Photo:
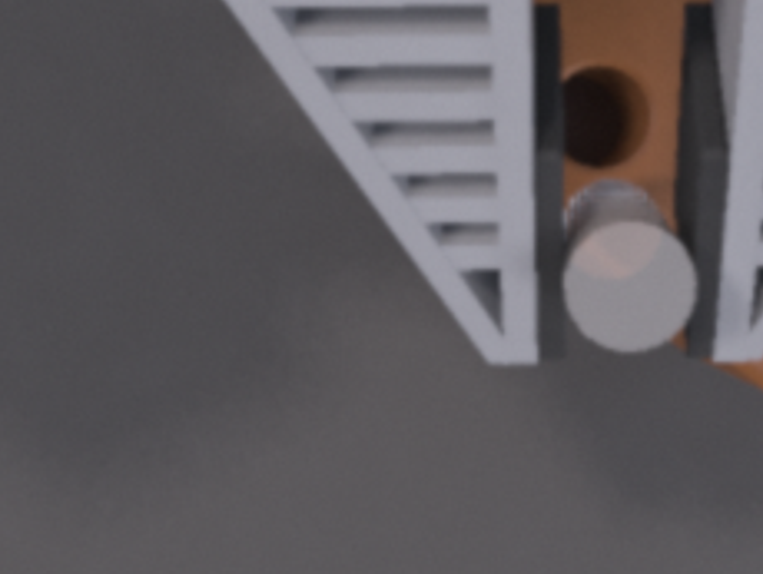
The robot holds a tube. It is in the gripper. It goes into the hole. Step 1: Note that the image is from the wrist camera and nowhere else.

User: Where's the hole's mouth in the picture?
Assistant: (600,116)
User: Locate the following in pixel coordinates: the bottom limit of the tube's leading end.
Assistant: (610,272)
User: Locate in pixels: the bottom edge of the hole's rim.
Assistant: (600,168)
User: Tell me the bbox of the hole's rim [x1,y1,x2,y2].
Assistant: [549, 65, 651, 168]
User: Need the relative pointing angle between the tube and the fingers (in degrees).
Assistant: 51 degrees
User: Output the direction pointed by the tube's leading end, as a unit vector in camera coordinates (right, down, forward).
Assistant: [-0.01, -0.11, 0.99]
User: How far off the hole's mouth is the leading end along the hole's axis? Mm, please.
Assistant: Unclear when looking along the axis: probably 1 to 19 mm. A side view would settle it.
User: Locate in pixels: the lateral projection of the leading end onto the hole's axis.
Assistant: (606,115)
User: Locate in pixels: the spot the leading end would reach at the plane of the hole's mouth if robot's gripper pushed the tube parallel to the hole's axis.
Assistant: (604,226)
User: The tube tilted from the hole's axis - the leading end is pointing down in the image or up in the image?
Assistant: up
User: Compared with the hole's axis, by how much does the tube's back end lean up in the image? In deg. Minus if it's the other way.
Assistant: -5
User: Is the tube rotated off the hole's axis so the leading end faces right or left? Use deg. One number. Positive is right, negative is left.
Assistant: 7
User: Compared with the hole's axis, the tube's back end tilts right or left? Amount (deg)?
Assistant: left, 7 degrees
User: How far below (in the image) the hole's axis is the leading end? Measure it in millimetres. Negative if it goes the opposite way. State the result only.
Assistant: 11
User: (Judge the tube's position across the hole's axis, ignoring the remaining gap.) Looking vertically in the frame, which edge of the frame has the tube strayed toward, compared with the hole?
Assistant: The bottom edge
